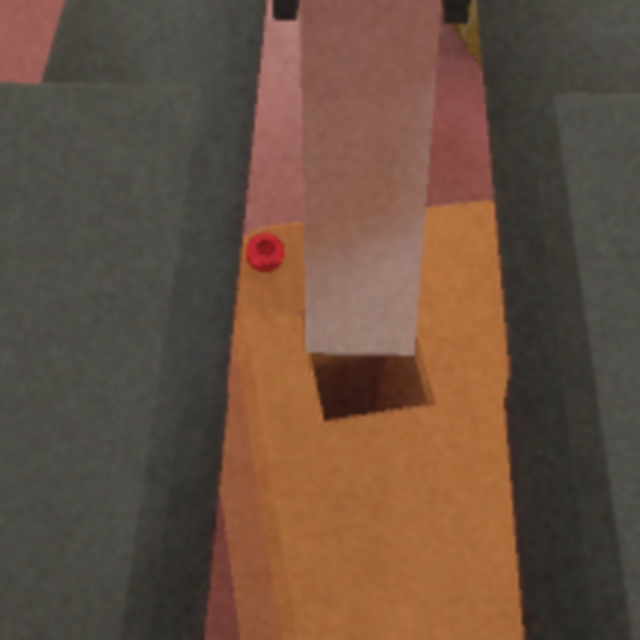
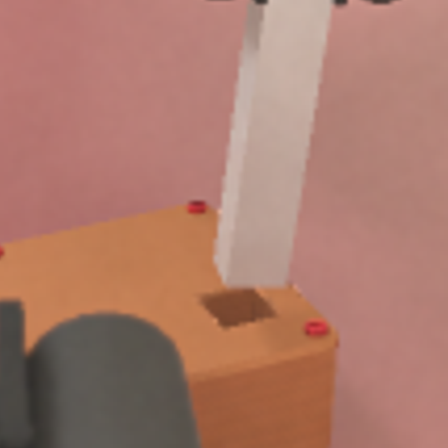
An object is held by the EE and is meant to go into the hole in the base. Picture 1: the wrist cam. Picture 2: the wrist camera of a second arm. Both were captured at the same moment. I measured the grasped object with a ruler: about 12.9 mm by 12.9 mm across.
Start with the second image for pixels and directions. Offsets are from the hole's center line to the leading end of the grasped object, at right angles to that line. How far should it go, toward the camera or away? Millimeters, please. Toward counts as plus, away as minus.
-1.1 mm
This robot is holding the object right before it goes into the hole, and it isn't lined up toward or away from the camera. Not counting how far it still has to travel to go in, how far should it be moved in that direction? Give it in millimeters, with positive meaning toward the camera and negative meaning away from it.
-1.1 mm
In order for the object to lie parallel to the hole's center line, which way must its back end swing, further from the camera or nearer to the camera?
Nearer
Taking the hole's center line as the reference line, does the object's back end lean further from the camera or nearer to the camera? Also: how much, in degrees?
5 degrees further
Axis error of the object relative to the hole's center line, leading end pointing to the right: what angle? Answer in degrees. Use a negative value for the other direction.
-6
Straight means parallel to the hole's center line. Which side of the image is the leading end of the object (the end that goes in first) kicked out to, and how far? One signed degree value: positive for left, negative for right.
6°
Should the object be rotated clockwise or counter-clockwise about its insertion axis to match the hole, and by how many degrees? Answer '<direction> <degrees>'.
counter-clockwise 14
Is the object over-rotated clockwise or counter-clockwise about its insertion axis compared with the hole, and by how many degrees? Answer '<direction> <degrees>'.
clockwise 14
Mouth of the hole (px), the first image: [364, 357]
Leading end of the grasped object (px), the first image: [360, 302]
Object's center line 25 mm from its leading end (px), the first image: [364, 177]
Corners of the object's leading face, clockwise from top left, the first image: [311, 253], [411, 255], [414, 355], [306, 352]
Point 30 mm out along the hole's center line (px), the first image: [401, 201]
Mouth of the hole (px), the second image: [238, 305]
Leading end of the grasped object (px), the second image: [249, 273]
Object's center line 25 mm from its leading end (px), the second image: [265, 165]
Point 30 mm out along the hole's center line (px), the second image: [241, 183]
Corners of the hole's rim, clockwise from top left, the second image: [198, 297], [252, 284], [280, 313], [223, 326]
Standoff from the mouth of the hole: 8.8 mm
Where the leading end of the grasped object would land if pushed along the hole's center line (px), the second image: [248, 308]
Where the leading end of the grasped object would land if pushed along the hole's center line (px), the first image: [351, 344]
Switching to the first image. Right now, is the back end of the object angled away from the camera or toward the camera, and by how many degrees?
Toward the camera, 5 degrees
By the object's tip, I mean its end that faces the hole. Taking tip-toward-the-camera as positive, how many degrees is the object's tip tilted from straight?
-5 degrees
